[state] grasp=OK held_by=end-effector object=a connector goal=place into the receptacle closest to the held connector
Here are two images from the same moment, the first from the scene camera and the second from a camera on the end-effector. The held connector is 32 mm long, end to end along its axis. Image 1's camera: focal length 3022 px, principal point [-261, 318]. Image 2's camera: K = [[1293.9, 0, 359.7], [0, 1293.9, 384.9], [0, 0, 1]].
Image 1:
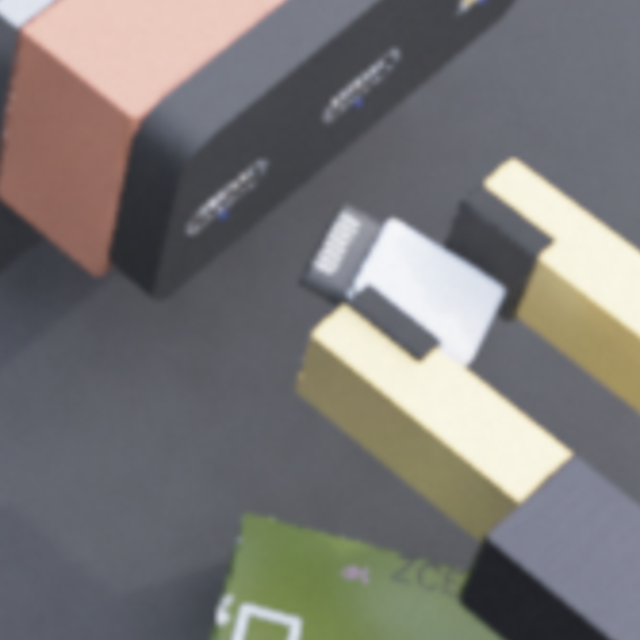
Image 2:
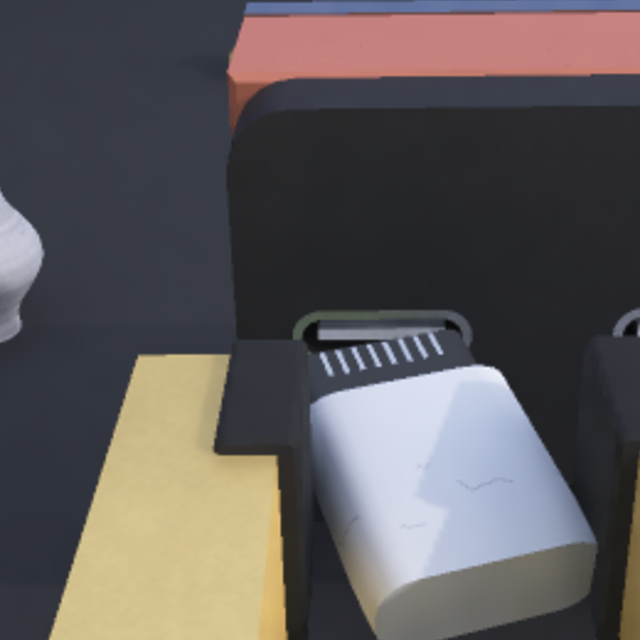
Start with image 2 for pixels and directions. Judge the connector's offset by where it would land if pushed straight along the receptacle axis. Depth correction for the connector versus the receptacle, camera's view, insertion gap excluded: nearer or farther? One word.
farther
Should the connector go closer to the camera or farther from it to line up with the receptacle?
Farther
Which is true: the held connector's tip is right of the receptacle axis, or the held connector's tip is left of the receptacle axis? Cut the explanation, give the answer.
left
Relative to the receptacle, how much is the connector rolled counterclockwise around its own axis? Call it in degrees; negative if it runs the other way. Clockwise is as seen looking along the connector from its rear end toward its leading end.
0
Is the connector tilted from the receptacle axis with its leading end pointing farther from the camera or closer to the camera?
closer
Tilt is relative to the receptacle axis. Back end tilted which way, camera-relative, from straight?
Away from the camera.
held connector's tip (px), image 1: [321, 243]
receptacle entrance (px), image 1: [226, 197]
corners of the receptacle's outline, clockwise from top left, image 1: [194, 217], [262, 161], [258, 176], [190, 233]
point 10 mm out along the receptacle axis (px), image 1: [267, 229]
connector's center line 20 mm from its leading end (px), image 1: [417, 300]
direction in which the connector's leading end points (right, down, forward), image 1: [-0.85, -0.52, 0.07]
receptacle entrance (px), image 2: [382, 337]
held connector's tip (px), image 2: [374, 358]
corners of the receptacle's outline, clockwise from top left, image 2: [302, 320], [461, 318], [460, 354], [303, 356]
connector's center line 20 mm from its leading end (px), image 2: [440, 493]
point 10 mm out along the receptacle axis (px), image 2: [383, 377]
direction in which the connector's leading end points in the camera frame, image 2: [-0.30, -0.64, 0.70]
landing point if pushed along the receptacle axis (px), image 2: [372, 268]
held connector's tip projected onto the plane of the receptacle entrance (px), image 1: [230, 171]
